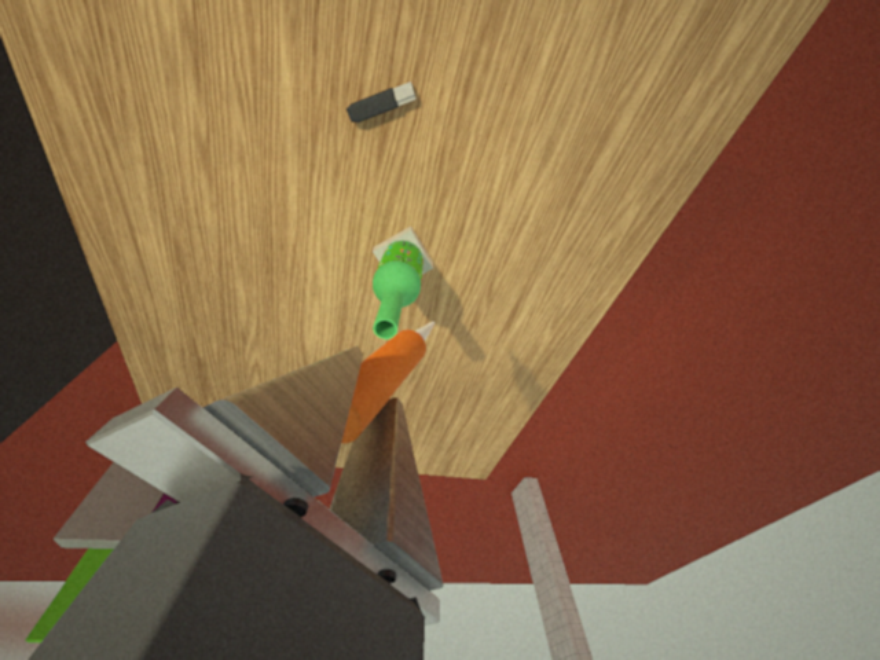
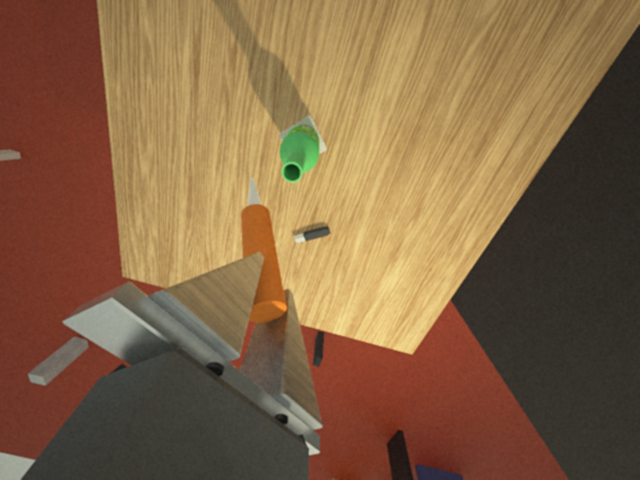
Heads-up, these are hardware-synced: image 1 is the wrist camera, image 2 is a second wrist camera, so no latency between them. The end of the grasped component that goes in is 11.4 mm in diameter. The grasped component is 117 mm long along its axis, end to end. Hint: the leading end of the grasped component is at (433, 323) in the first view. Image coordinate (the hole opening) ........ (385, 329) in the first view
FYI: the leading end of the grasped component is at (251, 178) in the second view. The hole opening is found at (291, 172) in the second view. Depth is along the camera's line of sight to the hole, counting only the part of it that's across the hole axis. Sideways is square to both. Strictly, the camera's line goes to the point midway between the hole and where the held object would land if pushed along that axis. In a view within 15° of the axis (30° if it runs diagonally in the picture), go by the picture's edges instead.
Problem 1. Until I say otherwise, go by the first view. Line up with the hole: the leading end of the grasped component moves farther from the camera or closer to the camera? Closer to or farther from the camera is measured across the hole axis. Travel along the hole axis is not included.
farther
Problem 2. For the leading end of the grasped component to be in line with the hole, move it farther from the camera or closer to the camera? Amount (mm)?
farther, 10.5 mm
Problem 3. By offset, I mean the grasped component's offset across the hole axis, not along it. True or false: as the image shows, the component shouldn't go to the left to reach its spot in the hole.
False
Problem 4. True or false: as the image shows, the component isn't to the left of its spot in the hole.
True
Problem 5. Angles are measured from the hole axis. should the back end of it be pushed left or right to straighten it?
right
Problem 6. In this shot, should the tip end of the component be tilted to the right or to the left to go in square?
It should be tilted to the left.
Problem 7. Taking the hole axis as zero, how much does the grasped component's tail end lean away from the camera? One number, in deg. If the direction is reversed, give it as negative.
-12
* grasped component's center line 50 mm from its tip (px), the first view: (406, 349)
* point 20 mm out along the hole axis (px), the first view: (380, 346)
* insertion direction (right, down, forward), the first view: [-0.01, -0.51, 0.86]
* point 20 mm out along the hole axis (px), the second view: (288, 180)
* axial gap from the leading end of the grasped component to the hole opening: 0.6 mm
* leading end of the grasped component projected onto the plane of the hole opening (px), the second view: (252, 178)
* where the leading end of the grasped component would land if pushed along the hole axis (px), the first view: (433, 322)
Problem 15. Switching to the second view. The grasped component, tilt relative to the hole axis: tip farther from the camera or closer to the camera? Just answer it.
closer
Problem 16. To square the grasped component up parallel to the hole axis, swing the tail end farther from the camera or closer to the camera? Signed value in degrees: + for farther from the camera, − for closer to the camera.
-3
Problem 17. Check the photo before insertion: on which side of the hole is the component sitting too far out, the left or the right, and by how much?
The left, 23.6 mm
